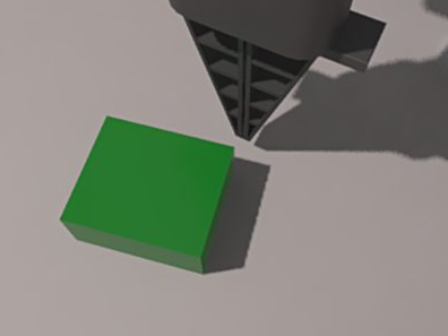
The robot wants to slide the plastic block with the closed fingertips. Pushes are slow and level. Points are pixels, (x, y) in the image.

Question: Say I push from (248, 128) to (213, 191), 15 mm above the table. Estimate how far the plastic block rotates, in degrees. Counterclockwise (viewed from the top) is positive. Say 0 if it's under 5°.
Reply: -23
